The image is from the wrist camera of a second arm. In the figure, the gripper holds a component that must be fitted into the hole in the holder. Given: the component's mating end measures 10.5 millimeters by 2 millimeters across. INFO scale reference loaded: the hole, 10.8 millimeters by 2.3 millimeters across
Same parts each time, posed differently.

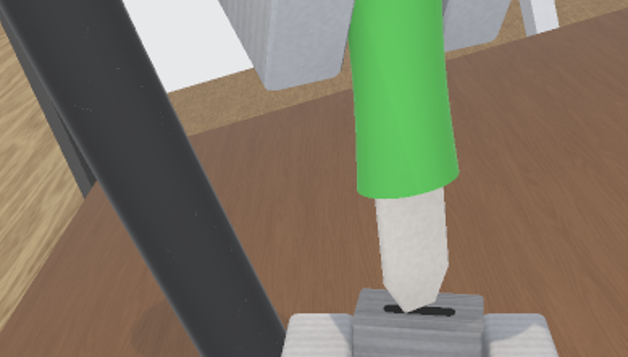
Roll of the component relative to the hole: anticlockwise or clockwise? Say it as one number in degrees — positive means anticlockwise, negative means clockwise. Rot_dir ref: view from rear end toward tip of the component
36
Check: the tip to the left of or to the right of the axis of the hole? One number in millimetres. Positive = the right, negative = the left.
0.0
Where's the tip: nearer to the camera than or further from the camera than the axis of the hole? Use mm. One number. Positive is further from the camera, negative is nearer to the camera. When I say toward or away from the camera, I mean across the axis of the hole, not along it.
-1.4
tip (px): (419, 305)
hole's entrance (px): (419, 310)
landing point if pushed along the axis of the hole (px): (419, 315)
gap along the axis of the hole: 1.7 mm

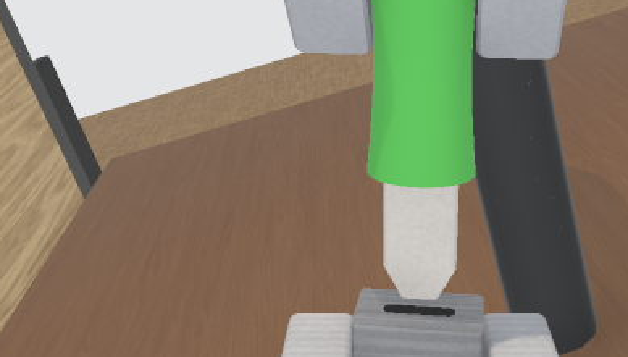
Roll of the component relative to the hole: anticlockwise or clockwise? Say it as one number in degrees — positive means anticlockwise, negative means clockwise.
0
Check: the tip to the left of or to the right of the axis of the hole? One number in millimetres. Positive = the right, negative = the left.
0.0
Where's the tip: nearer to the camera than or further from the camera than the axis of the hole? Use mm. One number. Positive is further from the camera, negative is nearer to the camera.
0.0
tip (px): (419, 297)
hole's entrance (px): (419, 310)
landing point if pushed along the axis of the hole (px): (419, 310)
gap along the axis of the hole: 2.2 mm

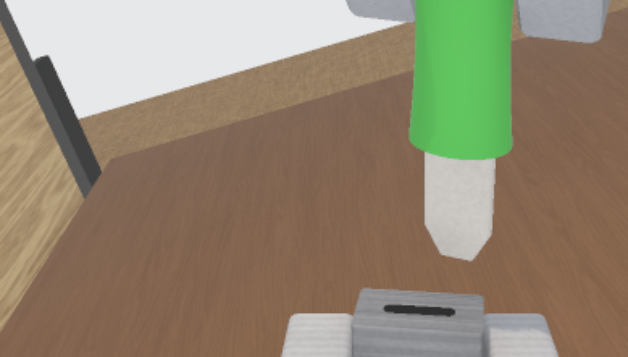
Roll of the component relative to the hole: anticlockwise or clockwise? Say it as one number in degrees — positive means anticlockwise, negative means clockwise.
-15
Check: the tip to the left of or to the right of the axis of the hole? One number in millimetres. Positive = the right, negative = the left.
5.5
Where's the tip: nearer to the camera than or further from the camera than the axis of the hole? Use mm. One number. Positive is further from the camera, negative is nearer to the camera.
7.5
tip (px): (456, 255)
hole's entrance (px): (419, 310)
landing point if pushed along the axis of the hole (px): (455, 285)
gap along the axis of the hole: 5.2 mm

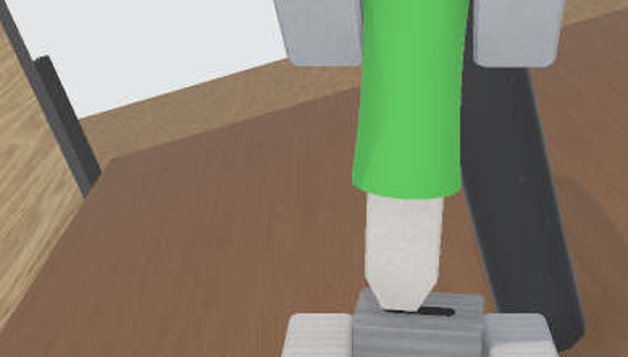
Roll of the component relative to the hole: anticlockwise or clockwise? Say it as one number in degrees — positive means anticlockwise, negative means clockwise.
2
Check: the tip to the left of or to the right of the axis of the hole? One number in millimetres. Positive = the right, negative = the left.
-2.9
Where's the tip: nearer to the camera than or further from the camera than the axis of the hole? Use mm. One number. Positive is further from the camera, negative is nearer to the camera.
-1.5
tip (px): (399, 308)
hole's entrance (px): (419, 310)
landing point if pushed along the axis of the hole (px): (399, 315)
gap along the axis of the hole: 1.3 mm

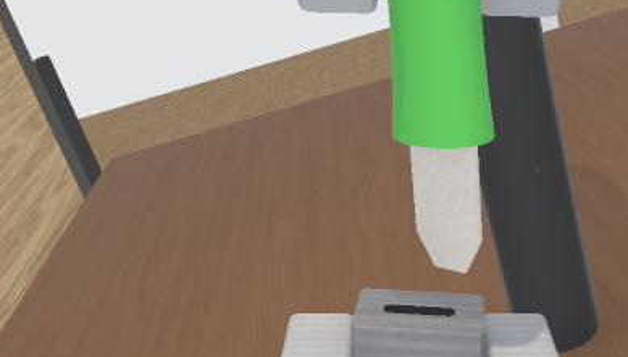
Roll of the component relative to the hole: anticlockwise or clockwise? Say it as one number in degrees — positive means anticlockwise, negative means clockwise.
-28
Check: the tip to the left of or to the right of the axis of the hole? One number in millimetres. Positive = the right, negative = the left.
4.5
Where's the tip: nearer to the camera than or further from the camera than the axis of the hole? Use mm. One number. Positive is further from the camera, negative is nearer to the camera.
-0.3
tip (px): (451, 268)
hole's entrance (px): (419, 310)
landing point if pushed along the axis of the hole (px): (449, 312)
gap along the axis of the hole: 7.4 mm

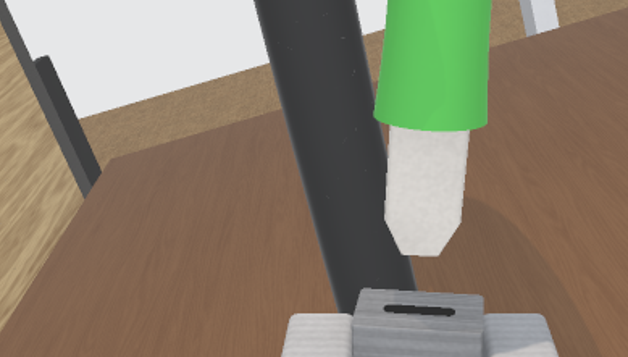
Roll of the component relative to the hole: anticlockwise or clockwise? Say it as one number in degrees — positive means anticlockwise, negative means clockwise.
7
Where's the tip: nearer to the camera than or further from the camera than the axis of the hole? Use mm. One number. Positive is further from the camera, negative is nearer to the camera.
-2.5
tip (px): (419, 253)
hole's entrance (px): (419, 310)
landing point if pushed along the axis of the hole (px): (419, 319)
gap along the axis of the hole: 10.8 mm

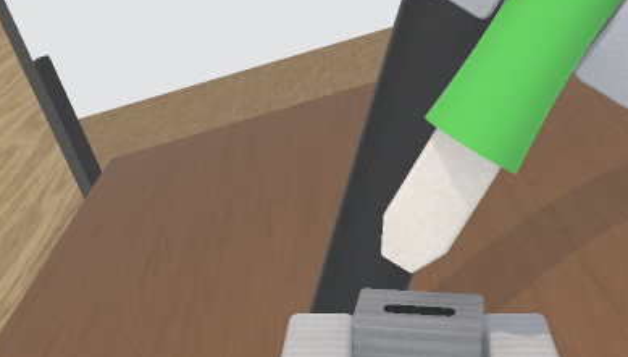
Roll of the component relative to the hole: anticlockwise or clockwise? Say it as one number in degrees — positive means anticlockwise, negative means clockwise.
-3
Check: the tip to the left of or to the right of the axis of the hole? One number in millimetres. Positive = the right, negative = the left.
-3.3
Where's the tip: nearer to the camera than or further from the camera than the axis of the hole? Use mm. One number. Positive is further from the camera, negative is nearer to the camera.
-0.6
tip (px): (396, 263)
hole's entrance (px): (419, 310)
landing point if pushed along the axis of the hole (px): (396, 312)
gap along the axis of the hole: 8.2 mm

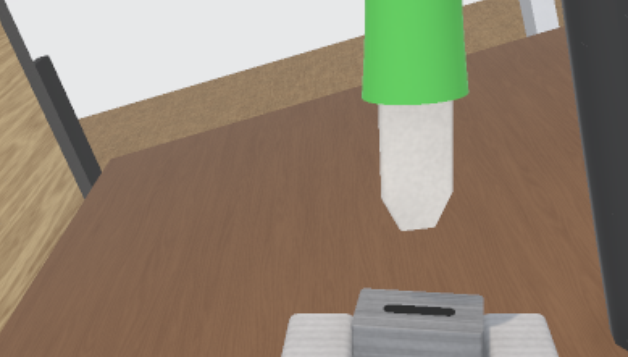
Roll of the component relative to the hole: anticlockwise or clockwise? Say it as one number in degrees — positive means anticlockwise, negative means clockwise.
19
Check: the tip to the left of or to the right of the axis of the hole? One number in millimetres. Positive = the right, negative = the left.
-0.3
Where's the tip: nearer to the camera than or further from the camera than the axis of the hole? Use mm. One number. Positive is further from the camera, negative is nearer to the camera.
3.2
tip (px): (417, 227)
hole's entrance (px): (419, 310)
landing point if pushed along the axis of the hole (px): (417, 298)
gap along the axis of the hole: 12.0 mm
